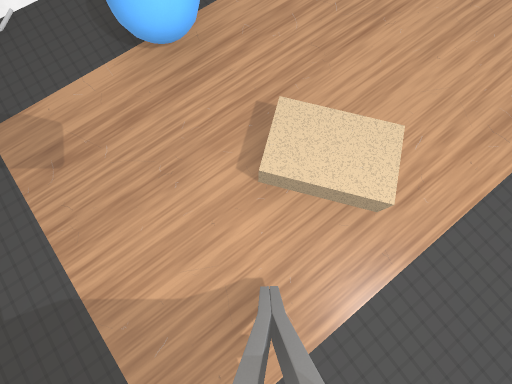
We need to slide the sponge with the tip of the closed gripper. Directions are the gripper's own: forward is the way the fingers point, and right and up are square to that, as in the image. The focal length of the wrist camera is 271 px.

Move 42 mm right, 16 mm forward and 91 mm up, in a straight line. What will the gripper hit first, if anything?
Nothing

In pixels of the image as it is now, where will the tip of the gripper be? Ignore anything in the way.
[337, 156]

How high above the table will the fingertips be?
43 mm
